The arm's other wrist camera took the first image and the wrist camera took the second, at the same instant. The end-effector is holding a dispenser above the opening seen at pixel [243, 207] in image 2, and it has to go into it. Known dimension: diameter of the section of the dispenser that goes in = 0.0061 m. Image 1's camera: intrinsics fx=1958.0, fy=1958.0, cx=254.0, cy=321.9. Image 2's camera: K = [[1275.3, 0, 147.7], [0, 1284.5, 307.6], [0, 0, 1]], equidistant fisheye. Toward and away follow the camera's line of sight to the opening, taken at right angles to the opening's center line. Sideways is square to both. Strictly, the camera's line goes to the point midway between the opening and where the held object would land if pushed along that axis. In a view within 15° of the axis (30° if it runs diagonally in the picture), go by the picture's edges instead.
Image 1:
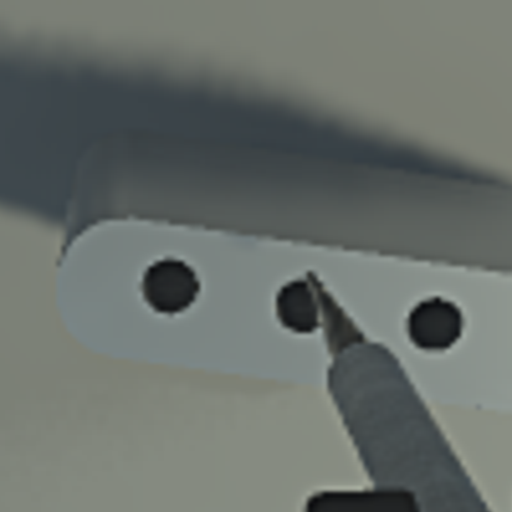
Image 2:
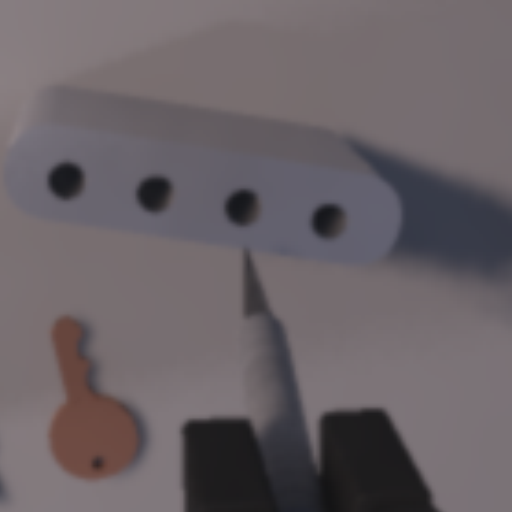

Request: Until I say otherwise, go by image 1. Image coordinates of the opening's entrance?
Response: (303, 305)

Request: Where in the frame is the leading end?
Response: (309, 274)

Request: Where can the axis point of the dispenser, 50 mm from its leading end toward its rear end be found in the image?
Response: (367, 382)

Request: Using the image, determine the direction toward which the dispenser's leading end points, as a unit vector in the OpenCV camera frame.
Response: [-0.10, -0.27, 0.96]

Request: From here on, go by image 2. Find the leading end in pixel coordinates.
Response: (246, 250)

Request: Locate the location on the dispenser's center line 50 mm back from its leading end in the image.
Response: (262, 340)

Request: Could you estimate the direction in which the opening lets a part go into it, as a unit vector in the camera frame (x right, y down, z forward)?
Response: [-0.05, -0.31, 0.95]

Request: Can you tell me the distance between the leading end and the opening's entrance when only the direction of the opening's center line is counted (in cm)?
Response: 0.81 cm

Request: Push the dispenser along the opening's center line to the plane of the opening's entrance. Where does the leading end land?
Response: (241, 239)

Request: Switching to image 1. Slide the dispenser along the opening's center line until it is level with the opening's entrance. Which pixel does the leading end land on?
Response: (305, 258)

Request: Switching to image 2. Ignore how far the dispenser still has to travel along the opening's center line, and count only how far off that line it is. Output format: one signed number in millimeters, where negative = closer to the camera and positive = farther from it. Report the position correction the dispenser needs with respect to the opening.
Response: -6.3

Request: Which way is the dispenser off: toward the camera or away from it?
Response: Away from the camera, 6.3 mm.

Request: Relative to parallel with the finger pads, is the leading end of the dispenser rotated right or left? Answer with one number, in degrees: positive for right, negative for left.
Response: 3

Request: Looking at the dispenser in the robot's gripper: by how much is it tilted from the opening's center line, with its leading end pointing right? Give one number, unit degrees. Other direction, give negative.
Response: 4

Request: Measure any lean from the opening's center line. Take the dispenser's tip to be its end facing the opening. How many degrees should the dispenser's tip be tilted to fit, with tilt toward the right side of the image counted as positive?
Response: -4°
